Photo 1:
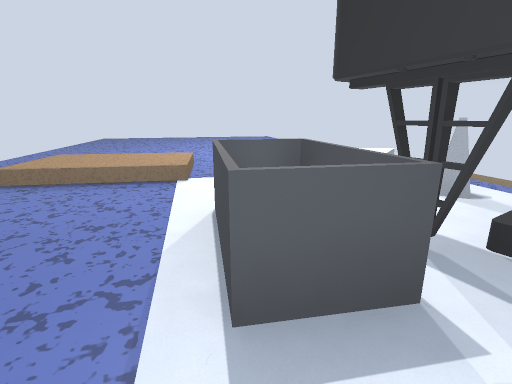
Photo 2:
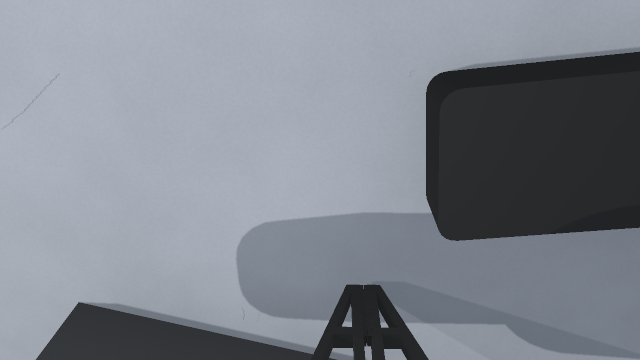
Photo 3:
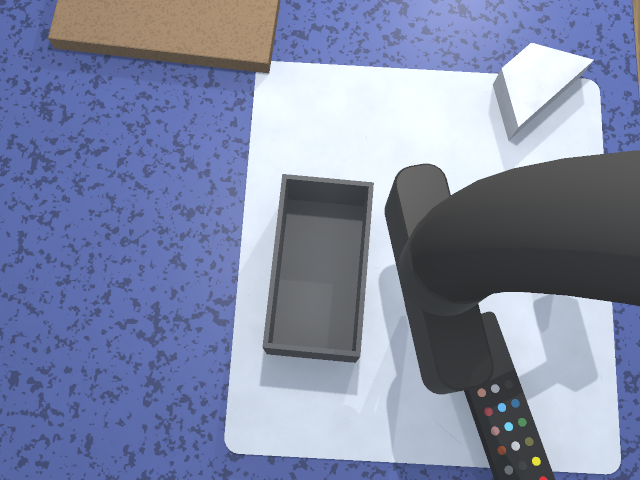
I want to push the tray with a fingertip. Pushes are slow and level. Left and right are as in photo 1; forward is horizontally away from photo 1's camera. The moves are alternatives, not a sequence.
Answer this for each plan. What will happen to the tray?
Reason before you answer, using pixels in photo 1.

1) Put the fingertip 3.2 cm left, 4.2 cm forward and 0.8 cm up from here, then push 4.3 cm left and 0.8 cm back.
Center of mass: (282, 204)
Path: (348, 201) to (290, 205)
Looking along the push, its line passes 2.3 cm right of the center of mass.
Pushing on the right turns it counterclockwise.
Answer: It slides, and turns counterclockwise by about 20° (seen from above).

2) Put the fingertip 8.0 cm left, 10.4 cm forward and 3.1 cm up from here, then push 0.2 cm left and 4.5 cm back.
Center of mass: (282, 204)
Path: (277, 158) to (279, 165)
The line of the push goes through the center of mass.
That leaves almost no lever to turn it.
Answer: It slides along with almost no turn.
